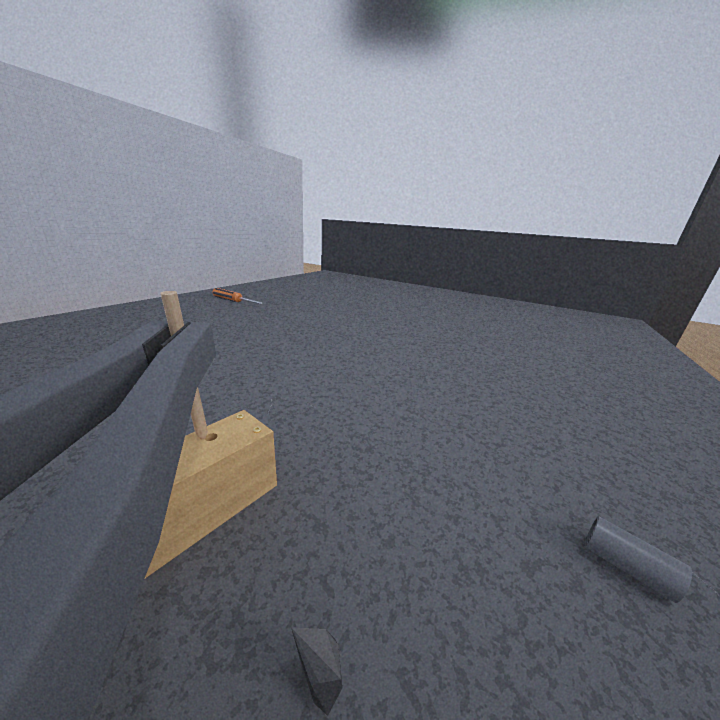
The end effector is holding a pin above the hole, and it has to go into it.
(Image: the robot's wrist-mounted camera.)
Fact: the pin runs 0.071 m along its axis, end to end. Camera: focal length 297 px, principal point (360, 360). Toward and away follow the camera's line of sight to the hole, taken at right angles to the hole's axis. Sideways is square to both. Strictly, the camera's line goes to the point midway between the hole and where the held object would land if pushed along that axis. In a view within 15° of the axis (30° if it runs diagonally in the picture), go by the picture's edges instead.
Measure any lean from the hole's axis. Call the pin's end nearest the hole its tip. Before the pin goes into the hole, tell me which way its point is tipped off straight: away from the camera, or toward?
Away

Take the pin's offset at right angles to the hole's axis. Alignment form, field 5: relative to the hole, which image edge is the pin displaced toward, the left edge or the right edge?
Left edge
